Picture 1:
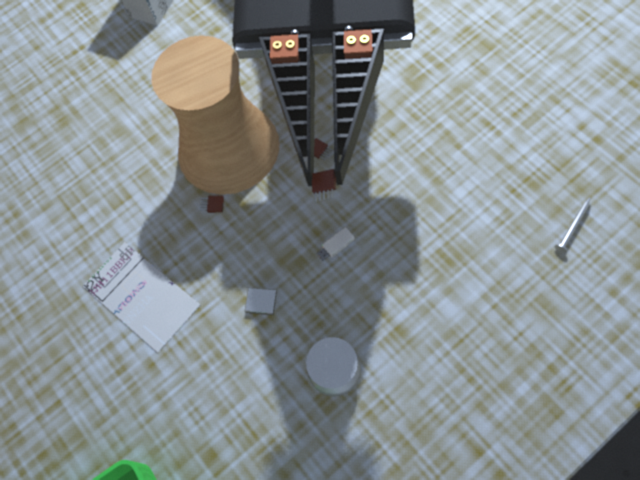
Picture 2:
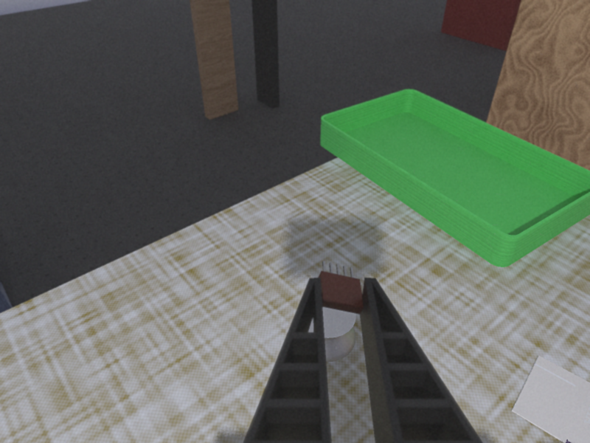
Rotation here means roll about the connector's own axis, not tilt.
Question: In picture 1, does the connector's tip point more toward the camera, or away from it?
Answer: toward

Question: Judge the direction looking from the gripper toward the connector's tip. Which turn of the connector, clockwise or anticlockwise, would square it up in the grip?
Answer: anticlockwise

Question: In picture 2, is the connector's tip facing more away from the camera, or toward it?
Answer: away
